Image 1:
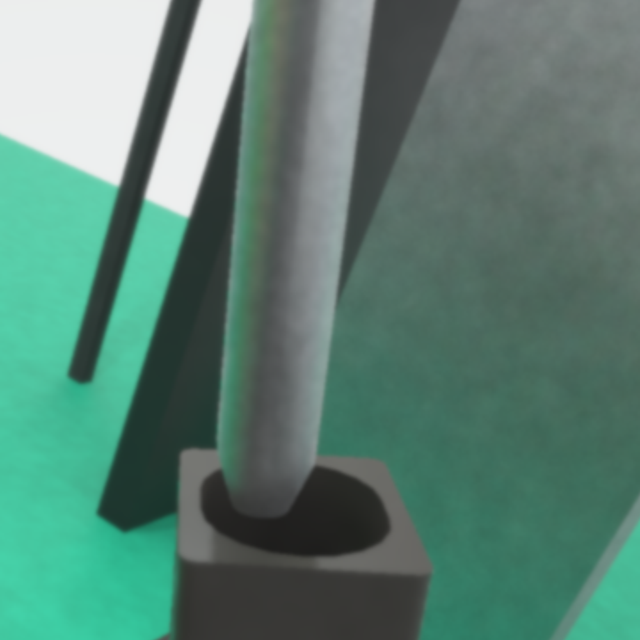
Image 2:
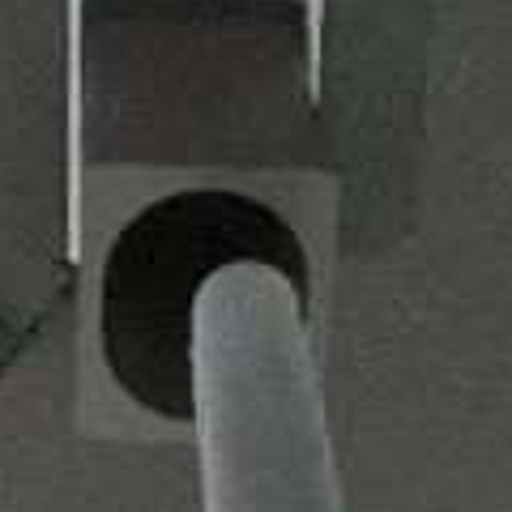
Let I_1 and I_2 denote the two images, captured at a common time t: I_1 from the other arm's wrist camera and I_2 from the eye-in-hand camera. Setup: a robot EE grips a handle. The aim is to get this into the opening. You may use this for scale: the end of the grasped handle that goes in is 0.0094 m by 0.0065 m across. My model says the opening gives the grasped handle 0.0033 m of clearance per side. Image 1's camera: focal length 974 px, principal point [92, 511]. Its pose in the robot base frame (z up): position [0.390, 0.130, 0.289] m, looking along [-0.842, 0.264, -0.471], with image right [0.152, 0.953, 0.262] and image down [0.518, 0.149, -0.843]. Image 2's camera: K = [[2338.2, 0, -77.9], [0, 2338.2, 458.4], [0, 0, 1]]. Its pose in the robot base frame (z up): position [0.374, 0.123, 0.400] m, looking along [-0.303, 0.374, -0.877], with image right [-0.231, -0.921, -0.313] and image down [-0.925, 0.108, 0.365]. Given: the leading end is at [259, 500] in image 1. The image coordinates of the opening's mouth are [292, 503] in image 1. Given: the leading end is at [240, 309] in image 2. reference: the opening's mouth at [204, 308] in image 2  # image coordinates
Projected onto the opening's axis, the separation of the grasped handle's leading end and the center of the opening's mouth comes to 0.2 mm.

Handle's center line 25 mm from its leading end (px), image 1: [298, 120]
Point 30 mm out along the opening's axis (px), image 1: [349, 31]
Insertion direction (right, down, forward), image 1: [-0.02, 0.90, 0.44]
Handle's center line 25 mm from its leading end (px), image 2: [266, 477]
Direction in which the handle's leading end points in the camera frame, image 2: [0.07, -0.42, 0.91]
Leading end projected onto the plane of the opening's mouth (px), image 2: [240, 309]
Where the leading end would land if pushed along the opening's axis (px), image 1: [259, 502]

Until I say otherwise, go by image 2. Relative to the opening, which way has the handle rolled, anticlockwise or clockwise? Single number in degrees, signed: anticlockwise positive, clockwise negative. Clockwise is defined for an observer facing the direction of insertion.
0

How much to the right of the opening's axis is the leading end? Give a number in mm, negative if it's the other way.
2

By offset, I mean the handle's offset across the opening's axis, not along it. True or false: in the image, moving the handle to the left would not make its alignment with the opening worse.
True
